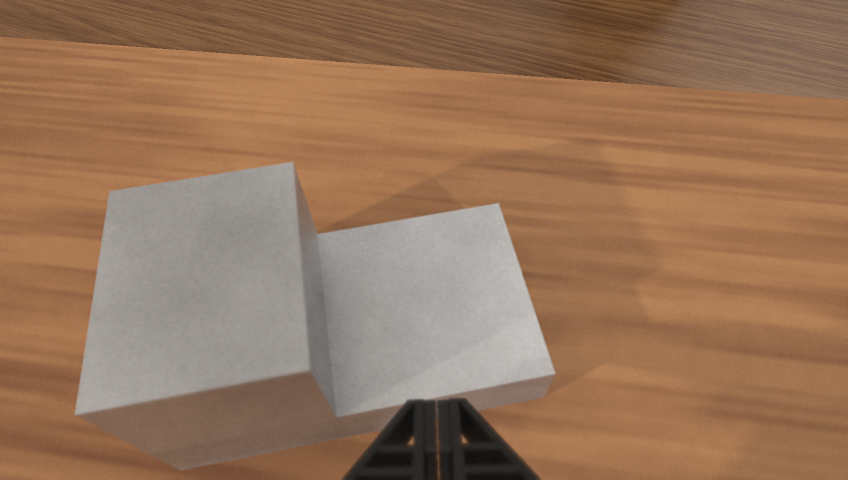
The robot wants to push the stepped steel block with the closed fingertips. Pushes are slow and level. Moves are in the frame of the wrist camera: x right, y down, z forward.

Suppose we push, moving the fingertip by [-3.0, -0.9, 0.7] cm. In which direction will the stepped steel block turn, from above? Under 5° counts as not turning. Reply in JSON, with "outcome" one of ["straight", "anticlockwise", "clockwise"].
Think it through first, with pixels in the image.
The push goes from [436, 414] to [286, 358].
In the image, it goes mostly left.
The center of mass is at [300, 318]. Projected to the push's height, it's at [291, 300].
The push's line passes below the center of mass.
Pushing left, below the center of mass, turns it clockwise.
Answer: {"outcome": "clockwise"}

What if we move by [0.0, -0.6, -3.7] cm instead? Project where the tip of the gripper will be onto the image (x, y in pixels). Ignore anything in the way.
[443, 461]
